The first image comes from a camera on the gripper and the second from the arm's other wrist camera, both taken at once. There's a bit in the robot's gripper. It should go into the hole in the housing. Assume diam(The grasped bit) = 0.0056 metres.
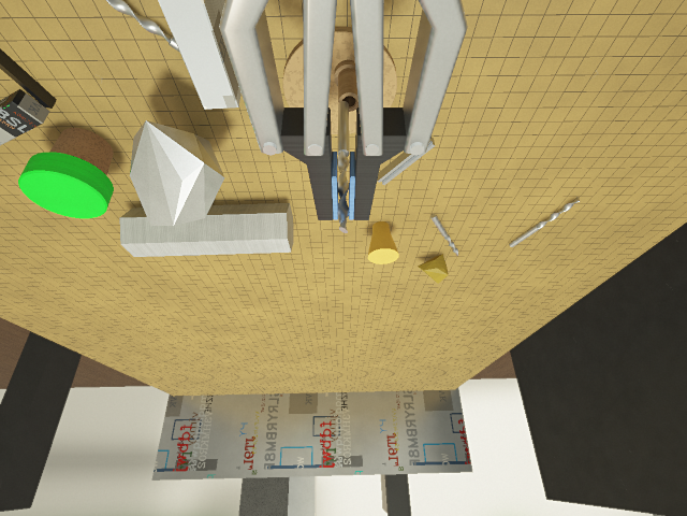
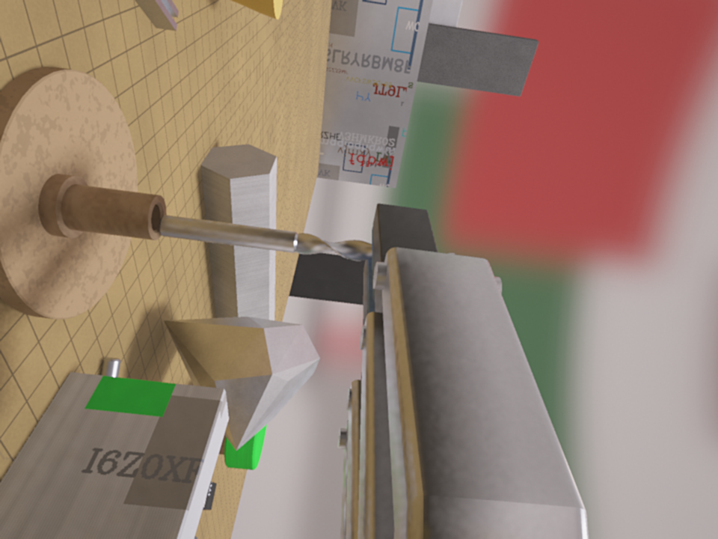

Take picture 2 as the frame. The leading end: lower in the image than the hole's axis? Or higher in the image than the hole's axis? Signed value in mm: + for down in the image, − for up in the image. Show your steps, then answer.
Leading end at [162, 225], hole at [157, 217]
Gap along the axis ≈ 0.2 mm
Pushed straight in, it lands at [161, 225]
Its miss has a component of 7.0 px down in the image
Scale that way ≈ 3.96 px/mm
Offset = 7.0 / 3.96 = 1.8 mm
Final answer: 1.8
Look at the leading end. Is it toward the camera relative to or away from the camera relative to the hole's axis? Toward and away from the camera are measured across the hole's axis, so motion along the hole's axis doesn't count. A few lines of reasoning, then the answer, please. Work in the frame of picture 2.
Picture 2: leading end at [162, 225], hole at [157, 217]
Picture 1: leading end at [343, 104], hole at [349, 102]
Let g be the gap along the axis, d the offset away from picture 2's camera, and s the offset downward in picture 2
s ≈ 1.8 mm
In picture 2 it looks 1.2 mm out along the axis: 0.93 g + 0.36 d = 1.2
In picture 1 it looks -3.1 mm across the axis (right is positive): -0.62 d - 0.78 s = -3.1
Solving: g = 0.2 mm, d = 2.7 mm
Final answer: Away
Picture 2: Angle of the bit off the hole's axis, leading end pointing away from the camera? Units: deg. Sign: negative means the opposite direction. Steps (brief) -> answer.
If it were straight, the bit would be seen about 69° from end-on
It's seen about 71° from end-on
Its tail end leans 71 - 69 = 2° away from the camera, so its leading end points toward the camera
Final answer: -2
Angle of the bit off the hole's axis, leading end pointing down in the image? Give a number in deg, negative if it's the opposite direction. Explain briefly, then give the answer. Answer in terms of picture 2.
Leading end at [162, 225]
50 mm back along its center line: [355, 250]
If it were straight, that would be at [355, 249]
The difference has a component of 0.3 px down in the image
At about 3.8 px/mm, that's 0.3 / 3.8 = 0.1 mm
Its tail end leans asin(0.1 / 50) = 0° that way
Final answer: 0
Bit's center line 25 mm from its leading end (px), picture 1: [343, 139]
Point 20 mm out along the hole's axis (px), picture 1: [350, 129]
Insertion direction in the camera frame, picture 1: [-0.02, -0.87, 0.50]
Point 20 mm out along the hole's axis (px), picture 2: [237, 227]
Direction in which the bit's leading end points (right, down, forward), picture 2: [-0.99, -0.12, -0.08]
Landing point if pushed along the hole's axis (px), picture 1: [343, 104]
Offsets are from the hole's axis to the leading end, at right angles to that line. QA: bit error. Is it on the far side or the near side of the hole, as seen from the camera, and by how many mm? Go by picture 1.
Far side, 1.1 mm
